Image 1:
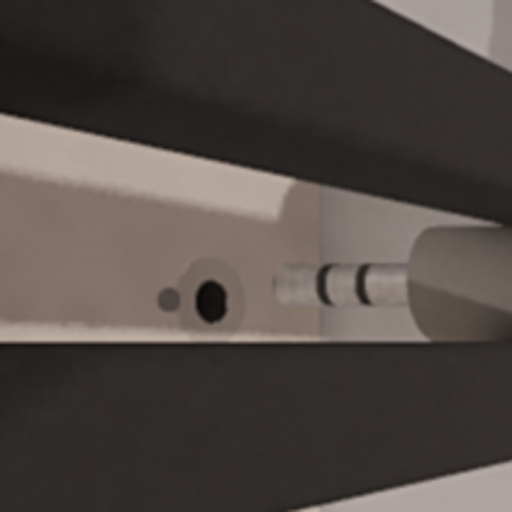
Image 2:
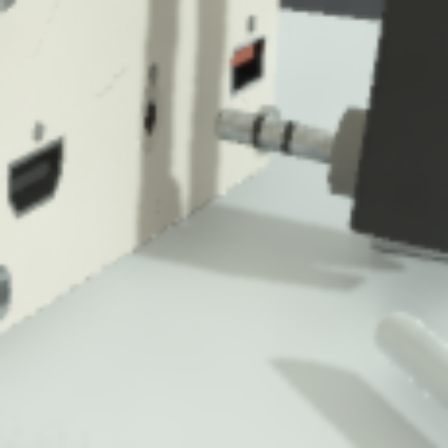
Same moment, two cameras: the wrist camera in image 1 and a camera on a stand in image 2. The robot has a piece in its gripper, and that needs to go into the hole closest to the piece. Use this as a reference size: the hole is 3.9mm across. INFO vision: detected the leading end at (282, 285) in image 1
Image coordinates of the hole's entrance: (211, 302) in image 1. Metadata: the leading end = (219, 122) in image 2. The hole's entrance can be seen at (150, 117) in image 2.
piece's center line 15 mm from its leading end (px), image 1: (447, 283)
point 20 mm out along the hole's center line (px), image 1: (413, 299)
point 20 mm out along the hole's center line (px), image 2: (327, 138)
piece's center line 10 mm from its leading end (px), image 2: (306, 142)
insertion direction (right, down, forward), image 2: [-0.96, -0.15, 0.21]
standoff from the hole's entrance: 7.4 mm
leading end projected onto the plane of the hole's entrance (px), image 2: (154, 114)
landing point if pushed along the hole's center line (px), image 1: (210, 286)
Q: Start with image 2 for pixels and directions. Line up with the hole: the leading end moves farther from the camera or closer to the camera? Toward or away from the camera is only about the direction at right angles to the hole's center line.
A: closer
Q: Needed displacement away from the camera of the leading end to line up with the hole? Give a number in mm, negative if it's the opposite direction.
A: -1.3
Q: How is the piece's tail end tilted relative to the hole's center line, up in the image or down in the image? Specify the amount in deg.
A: down, 6°
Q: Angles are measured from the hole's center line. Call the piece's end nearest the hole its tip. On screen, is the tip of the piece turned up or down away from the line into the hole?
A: up
